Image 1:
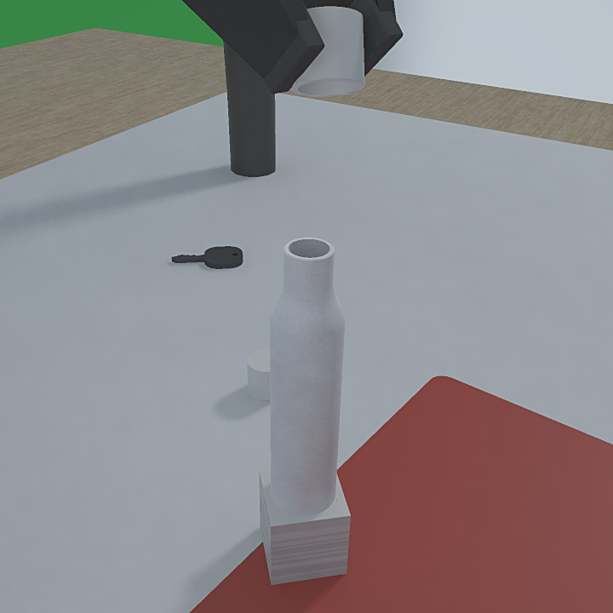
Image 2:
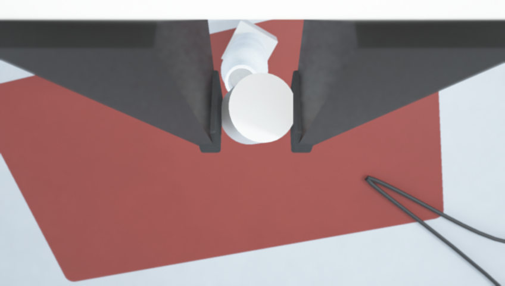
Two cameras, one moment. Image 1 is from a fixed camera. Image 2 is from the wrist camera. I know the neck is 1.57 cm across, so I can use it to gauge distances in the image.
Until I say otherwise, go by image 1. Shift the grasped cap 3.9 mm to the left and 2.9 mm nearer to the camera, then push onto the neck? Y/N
No. Tilt the grasped cap's tail end 4 degrees to the right and 28 degrees nearer to the camera, pivoting on its leading end. Then make that move, and guide it straight on.
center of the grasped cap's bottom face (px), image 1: (327,88)
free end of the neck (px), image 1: (309,248)
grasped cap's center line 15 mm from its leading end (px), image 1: (325,32)
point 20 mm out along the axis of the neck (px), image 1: (310,186)
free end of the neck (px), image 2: (241,82)
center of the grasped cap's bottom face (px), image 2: (248,114)
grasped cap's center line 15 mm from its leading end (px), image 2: (260,108)
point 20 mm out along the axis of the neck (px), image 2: (239,92)
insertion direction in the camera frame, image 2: [0.02, -0.38, 0.92]
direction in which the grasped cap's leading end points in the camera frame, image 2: [-0.25, 0.02, 0.97]
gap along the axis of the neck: 47.9 mm
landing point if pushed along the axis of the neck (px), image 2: (252,83)
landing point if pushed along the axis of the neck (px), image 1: (322,244)
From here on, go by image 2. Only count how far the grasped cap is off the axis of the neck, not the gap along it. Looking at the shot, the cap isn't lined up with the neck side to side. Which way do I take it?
Left
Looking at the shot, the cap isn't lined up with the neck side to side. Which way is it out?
Right
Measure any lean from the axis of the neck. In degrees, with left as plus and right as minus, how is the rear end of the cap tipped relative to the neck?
-15°
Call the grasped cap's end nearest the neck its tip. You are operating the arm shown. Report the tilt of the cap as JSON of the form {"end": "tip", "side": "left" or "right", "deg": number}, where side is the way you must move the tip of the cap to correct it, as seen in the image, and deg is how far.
{"end": "tip", "side": "right", "deg": 15}
